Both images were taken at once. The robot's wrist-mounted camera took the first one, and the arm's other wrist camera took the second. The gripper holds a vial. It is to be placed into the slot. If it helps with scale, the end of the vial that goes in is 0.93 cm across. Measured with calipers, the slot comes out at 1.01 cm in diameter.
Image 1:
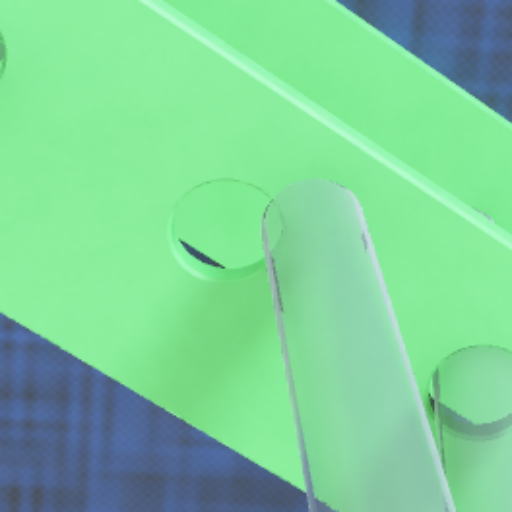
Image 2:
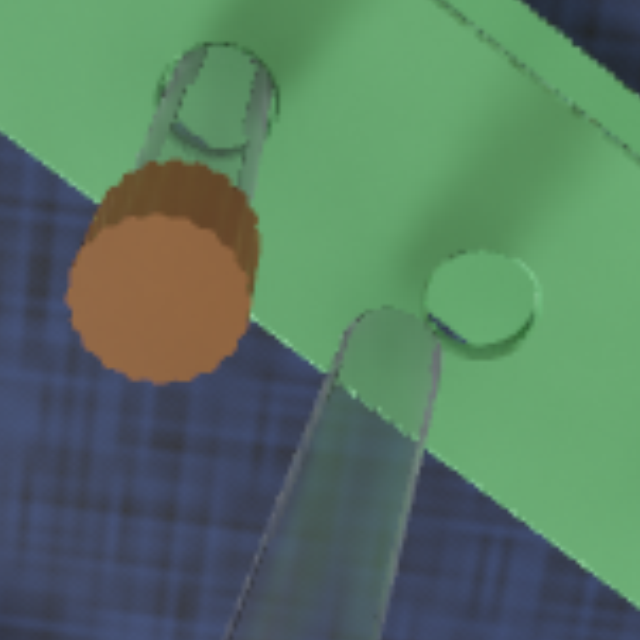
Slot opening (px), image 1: (226, 232)
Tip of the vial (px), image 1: (311, 220)
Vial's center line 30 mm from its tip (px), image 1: (360, 421)
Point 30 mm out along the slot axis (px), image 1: (192, 421)
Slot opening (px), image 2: (481, 305)
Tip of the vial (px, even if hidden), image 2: (392, 353)
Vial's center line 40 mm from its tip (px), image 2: (310, 614)
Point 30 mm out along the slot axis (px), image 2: (511, 485)
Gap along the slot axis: 4.0 mm
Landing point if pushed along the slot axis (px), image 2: (391, 332)
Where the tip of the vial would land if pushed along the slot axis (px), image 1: (312, 200)
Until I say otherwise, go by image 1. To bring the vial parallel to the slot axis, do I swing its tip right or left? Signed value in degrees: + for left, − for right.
-9
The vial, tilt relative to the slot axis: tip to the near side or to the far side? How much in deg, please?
Near side, 1°
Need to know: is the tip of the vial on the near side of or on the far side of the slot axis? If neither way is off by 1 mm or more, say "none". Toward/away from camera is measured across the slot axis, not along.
Near side
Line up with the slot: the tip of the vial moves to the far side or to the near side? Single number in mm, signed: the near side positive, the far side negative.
-4.1
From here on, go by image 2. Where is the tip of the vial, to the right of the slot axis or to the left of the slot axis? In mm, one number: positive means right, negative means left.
-8.3
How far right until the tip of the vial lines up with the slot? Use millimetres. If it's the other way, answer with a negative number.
8.3
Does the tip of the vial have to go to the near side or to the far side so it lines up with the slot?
Near side
